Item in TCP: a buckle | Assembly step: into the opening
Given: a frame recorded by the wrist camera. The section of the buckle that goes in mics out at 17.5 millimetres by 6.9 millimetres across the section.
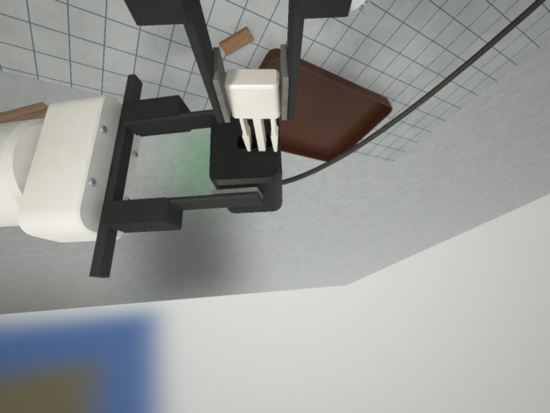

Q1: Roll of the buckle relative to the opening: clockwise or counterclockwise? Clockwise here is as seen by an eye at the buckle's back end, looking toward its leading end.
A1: clockwise

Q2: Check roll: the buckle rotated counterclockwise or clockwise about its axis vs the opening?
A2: clockwise

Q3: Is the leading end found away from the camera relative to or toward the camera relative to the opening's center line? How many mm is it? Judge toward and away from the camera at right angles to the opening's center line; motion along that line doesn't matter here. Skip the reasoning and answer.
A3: toward, 3.9 mm

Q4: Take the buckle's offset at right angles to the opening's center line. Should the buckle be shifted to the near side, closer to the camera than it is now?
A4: No

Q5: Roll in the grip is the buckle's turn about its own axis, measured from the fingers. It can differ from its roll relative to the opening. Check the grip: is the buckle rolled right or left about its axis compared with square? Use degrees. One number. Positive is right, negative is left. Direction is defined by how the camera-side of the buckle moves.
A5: -6

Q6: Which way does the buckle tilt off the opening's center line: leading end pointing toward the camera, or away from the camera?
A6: toward

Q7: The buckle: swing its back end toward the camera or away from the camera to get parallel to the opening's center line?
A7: toward
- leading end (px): [262, 146]
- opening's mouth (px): [254, 141]
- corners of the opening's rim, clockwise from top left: [237, 135], [272, 133], [272, 147], [237, 149]
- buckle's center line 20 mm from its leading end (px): [258, 121]
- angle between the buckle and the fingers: 6 degrees
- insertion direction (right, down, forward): [0.03, 0.33, 0.95]
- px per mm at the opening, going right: 1.9
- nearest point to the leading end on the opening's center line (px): [254, 140]
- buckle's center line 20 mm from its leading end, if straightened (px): [259, 123]
